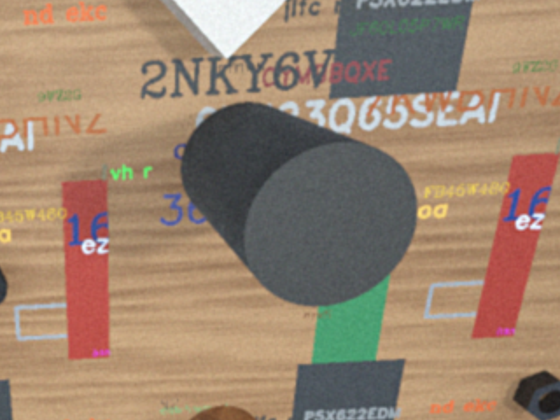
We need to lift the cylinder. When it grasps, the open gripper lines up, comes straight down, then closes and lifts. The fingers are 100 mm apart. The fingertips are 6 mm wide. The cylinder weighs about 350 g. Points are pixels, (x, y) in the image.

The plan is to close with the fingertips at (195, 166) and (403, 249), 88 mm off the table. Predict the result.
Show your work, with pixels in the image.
Way in: clear.
The fingers overlap it by 28 mm from their tips.
Width at the pads: 64 mm
Once gripped, the pads press on it head-on.
Weight: about 350 g
Center of mass: (277, 190), 2 mm horizontally from the middle of where it's gripped
The pads can hold that.
Answer: It's held firmly, and lifts cleanly.
